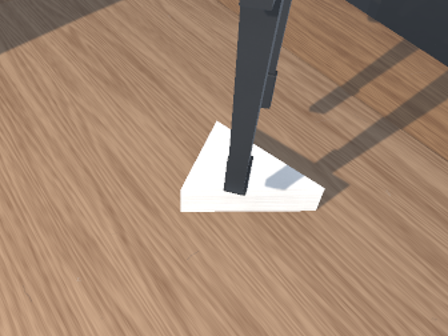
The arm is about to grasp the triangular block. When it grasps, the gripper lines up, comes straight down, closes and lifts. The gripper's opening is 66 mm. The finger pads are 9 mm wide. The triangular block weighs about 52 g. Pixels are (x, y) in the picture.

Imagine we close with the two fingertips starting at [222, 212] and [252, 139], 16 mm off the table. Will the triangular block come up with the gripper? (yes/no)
yes
